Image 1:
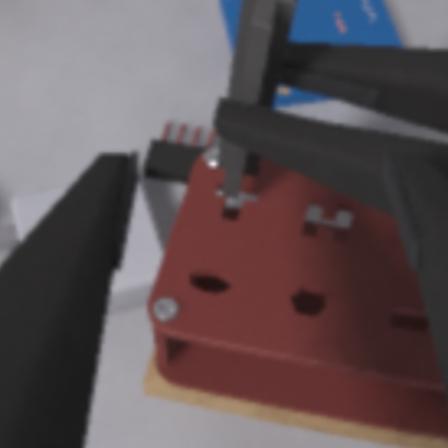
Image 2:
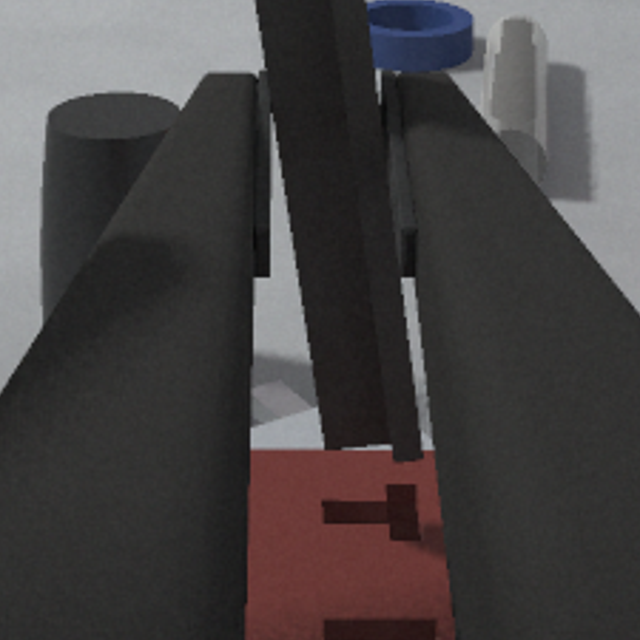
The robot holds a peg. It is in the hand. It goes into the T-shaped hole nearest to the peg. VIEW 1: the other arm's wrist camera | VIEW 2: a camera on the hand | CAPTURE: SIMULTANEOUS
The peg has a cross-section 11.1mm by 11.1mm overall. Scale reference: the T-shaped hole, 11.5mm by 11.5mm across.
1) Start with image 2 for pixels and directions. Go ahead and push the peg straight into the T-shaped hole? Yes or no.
No. Swing the peg's top 7 deg to the right and 8 deg away from the viewer, pivoting on its tip. Then slide it straight in.
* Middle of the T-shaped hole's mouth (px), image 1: (233, 203)
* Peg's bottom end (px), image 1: (234, 180)
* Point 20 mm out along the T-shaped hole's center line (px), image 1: (233, 156)
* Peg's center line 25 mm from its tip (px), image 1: (243, 131)
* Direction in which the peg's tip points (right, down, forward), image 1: [-0.09, 0.54, 0.84]
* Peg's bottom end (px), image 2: (372, 437)
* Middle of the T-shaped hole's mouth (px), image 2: (371, 511)
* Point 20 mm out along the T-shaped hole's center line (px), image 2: (374, 358)
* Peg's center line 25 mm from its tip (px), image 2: (346, 254)
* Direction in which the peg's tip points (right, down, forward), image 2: [0.13, 0.91, 0.40]
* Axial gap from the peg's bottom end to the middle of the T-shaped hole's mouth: 10 mm
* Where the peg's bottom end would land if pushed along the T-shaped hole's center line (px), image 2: (371, 512)
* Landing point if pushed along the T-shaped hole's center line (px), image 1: (234, 203)
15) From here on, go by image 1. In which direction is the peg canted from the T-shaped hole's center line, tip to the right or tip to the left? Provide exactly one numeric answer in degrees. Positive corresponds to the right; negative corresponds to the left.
-5
